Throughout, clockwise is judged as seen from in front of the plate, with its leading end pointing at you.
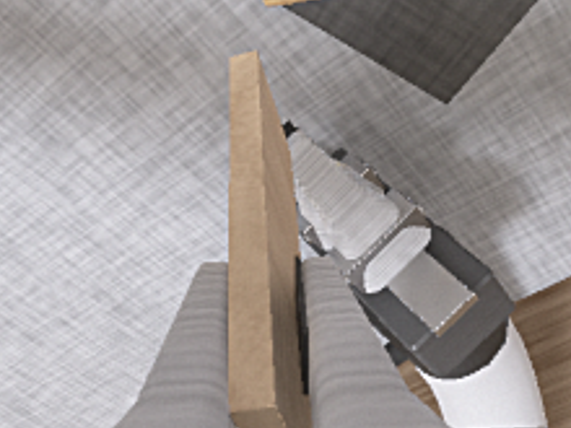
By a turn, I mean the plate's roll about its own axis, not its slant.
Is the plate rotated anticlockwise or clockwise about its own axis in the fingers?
clockwise
